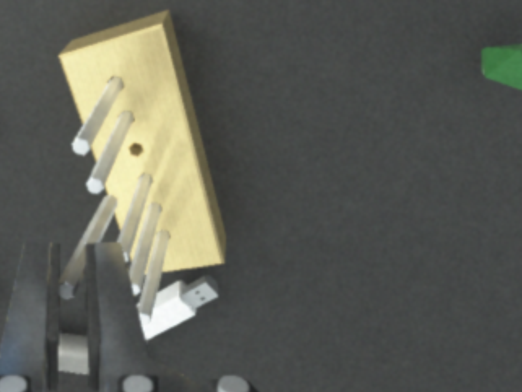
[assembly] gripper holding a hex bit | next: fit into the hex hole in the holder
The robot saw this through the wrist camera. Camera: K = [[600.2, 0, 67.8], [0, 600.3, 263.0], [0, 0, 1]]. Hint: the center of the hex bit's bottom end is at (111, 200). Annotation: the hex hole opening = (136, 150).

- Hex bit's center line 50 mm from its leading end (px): (67, 285)
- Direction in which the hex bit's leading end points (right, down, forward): [0.26, -0.48, 0.84]
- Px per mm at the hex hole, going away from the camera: 2.8
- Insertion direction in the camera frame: [0.25, -0.57, 0.78]
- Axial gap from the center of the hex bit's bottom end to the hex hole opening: 28.9 mm
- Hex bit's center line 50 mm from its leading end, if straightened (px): (69, 305)

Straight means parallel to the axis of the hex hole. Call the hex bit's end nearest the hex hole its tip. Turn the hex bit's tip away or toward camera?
toward

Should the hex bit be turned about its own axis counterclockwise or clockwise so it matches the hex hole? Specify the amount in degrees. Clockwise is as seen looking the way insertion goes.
Unclear from this view: probably between 1.0 degrees counterclockwise and 30.0 degrees counterclockwise. I'd look again from closer, or from another side.

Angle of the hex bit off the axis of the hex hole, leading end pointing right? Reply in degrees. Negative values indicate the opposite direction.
2.4

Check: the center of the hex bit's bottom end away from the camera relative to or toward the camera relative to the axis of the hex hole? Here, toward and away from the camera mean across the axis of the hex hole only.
Away

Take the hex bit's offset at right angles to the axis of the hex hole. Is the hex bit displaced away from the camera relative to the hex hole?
Yes

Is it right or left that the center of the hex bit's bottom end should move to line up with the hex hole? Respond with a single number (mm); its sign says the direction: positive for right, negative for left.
1.5

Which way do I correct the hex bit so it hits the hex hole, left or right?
right
